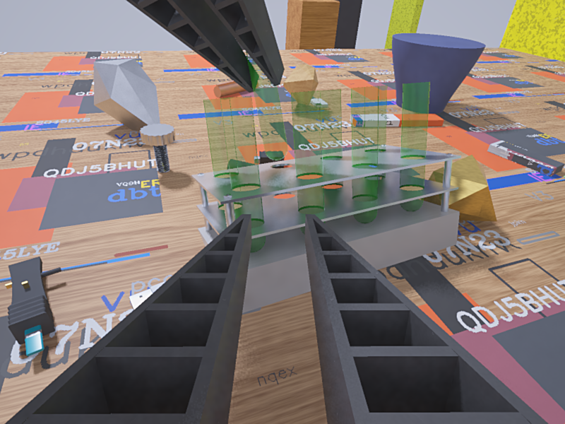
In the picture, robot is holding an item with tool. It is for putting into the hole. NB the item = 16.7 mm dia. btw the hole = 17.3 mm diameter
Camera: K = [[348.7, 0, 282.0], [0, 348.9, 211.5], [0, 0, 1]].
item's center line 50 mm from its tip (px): [265, 87]
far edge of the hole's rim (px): [281, 163]
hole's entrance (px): [282, 165]
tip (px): [278, 159]
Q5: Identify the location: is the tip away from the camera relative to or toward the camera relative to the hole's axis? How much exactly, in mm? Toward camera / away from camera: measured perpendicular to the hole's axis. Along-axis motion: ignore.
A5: Can't tell exactly from this view: probably between 10 mm toward and 6 mm away. I'd look again from closer, or from another side.
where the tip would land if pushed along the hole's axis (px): [278, 165]
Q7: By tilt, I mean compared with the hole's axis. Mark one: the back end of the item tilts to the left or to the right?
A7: left
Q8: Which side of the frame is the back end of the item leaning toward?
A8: Left
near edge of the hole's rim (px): [282, 168]
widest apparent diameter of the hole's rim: 24 px
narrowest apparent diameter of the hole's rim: 5 px
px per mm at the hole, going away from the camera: 0.3
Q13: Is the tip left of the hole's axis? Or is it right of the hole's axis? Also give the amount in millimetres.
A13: left, 2 mm
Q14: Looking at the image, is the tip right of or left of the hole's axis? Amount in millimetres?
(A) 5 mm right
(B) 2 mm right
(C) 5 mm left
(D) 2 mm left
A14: D
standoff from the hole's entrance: 4 mm
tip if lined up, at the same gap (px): [281, 159]
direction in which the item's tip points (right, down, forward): [0.18, 0.95, 0.25]
